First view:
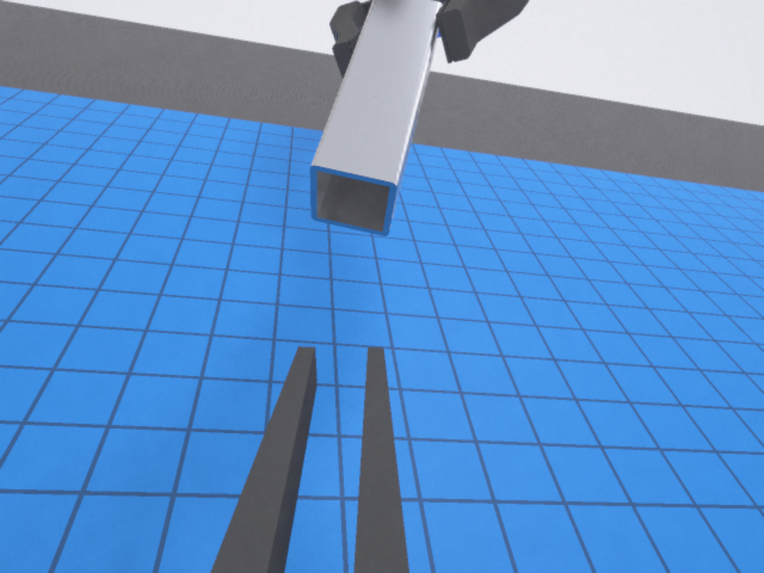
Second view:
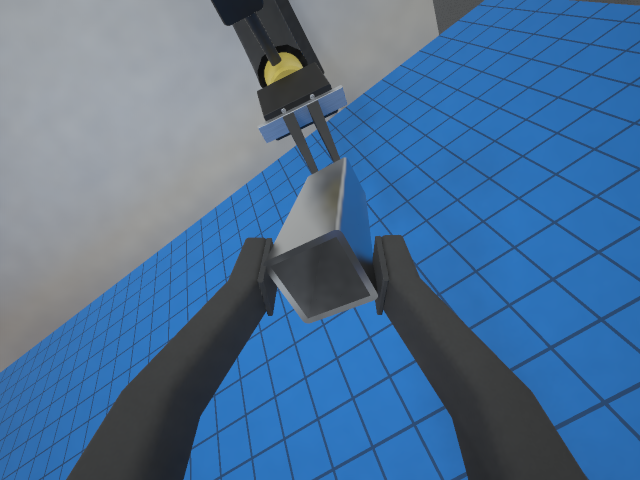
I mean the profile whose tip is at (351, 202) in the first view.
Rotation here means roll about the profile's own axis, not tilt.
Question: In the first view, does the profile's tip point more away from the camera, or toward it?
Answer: Toward

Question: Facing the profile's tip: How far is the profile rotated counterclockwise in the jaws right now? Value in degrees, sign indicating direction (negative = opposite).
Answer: -27
